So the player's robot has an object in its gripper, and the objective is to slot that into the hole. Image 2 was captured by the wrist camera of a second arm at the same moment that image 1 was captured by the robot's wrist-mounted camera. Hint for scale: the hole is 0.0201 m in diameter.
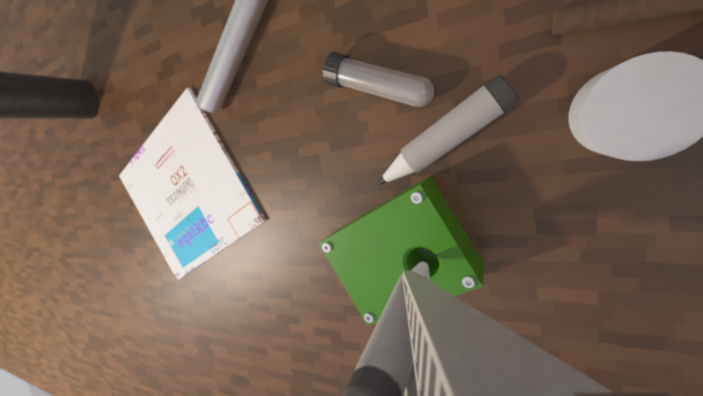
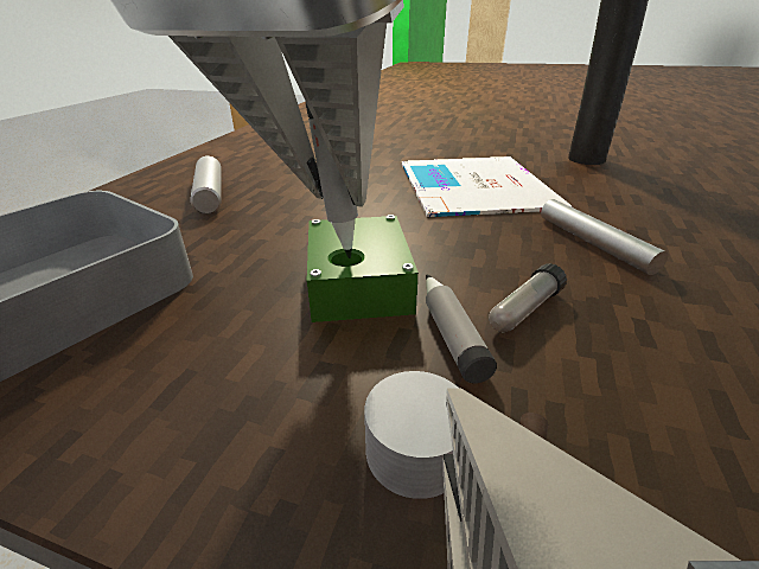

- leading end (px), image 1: [425, 260]
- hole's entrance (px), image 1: [421, 264]
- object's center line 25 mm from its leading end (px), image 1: [416, 284]
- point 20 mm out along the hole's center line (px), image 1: [414, 279]
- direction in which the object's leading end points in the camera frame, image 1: [0.42, -0.34, 0.84]
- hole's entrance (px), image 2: [346, 257]
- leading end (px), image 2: [349, 257]
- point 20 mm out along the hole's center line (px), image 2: [344, 229]
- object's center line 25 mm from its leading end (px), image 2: [343, 220]
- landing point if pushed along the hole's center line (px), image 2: [349, 260]
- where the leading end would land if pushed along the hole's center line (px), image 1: [426, 258]
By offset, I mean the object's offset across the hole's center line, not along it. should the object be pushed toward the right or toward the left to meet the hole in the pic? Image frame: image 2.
toward the left
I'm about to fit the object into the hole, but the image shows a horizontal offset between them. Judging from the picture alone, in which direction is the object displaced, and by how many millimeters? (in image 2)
Right, 2.1 mm.
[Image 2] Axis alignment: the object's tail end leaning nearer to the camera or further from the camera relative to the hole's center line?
further
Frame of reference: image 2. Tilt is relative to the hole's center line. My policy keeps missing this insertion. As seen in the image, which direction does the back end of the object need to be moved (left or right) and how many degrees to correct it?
Right, 6.3 degrees
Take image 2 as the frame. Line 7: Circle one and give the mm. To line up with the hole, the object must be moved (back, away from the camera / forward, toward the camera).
Back, away from the camera, 4.4 mm
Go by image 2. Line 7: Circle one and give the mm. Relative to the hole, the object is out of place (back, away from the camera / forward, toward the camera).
Forward, toward the camera, 4.4 mm
